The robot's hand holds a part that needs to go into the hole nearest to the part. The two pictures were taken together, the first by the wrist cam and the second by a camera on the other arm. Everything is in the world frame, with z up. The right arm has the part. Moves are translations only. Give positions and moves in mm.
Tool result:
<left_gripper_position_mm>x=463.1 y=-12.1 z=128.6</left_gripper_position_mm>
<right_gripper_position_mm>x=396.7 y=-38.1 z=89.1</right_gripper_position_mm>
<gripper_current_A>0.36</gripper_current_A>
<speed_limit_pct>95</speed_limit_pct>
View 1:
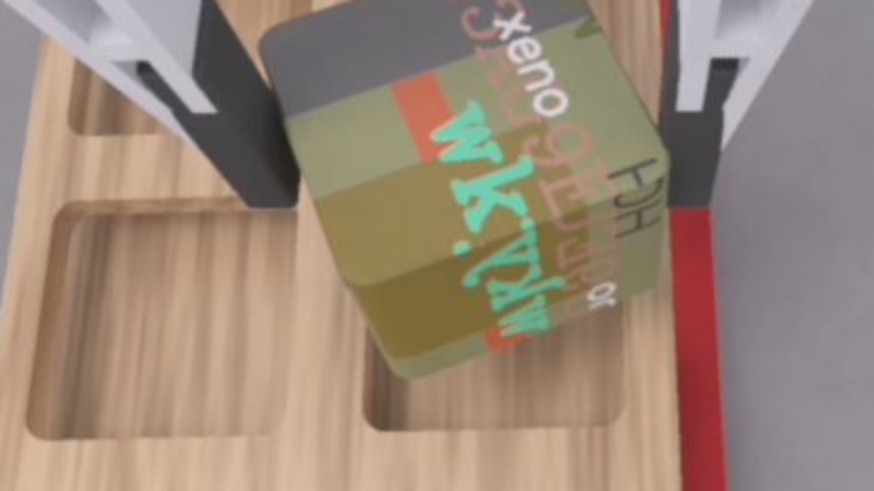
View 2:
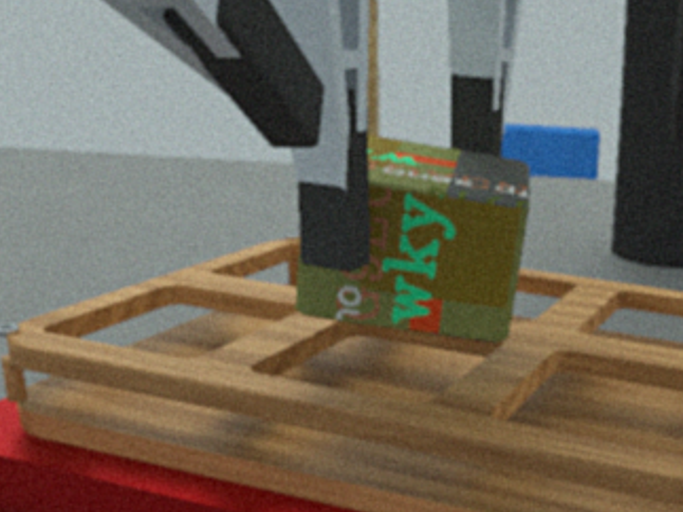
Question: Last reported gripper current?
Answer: 0.36 A
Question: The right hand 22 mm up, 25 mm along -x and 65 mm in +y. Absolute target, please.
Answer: x=371.7 y=26.9 z=111.1
